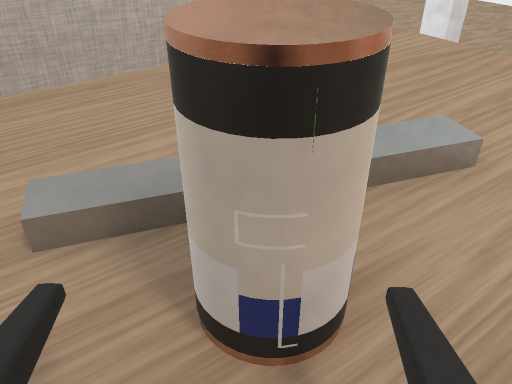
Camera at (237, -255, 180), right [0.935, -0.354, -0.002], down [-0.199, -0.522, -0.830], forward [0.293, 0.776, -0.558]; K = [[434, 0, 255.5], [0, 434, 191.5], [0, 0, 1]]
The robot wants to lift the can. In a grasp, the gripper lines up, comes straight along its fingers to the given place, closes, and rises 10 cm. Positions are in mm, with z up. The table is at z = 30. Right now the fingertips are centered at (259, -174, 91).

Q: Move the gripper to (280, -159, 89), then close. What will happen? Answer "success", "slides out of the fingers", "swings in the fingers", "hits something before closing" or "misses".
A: slides out of the fingers

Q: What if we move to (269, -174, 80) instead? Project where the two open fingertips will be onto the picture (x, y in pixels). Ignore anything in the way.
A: (110, 306) and (410, 309)

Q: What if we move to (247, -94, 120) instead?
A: (9, 93) and (245, 94)

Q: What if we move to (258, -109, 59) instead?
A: (79, 237) and (283, 239)

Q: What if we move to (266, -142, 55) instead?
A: (108, 293) and (339, 295)
